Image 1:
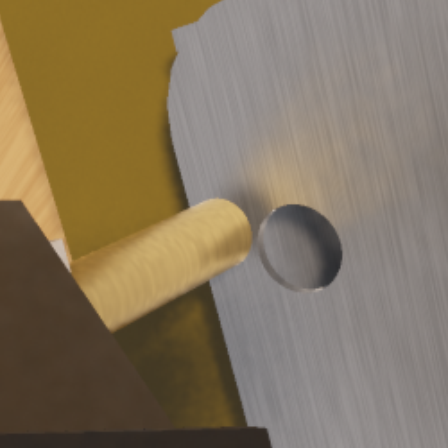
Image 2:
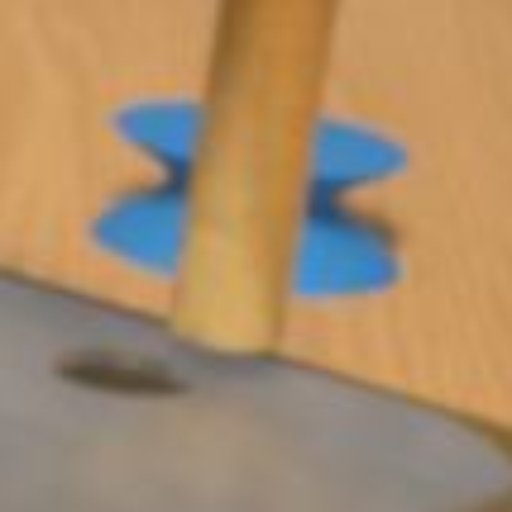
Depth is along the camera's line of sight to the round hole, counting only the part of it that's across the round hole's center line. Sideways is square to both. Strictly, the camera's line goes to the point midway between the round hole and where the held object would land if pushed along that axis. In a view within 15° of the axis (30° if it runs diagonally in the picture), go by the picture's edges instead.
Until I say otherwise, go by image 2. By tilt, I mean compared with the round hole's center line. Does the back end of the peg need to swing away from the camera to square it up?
Yes
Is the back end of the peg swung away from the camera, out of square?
No
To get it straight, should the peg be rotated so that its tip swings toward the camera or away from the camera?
Toward the camera
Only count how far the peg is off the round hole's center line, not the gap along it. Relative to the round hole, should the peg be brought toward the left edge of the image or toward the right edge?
It should be brought toward the left edge.
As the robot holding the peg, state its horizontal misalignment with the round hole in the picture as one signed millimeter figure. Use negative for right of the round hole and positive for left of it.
-8.5 mm
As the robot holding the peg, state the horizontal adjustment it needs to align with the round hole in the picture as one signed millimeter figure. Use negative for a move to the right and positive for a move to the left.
+8.5 mm
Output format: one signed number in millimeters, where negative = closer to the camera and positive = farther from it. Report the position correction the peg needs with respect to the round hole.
-5.9
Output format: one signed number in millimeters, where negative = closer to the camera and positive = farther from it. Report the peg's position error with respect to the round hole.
5.9
